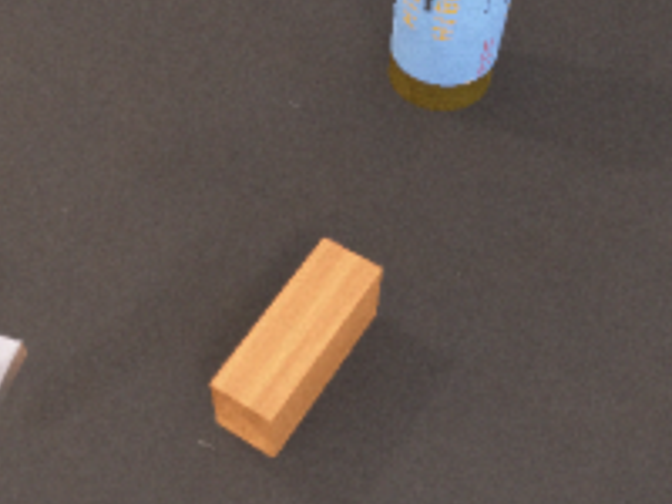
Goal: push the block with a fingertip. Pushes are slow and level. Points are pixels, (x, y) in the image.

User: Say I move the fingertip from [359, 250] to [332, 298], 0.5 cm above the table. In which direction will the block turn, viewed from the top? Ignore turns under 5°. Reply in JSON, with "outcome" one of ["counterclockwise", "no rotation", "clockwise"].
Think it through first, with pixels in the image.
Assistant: In the image, it goes mostly down.
The center of mass is at [299, 346]. Projected to the push's height, it's at [299, 360].
The push's line passes through the center of mass.
Pushing down, through the center of mass, slides it with almost no turn.
Answer: {"outcome": "no rotation"}
